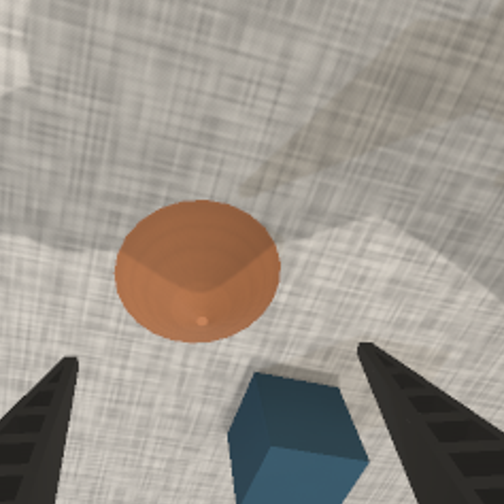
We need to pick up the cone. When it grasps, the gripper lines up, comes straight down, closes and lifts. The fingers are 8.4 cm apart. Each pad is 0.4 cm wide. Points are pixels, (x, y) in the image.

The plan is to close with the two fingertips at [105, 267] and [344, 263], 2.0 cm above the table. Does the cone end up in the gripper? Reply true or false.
false
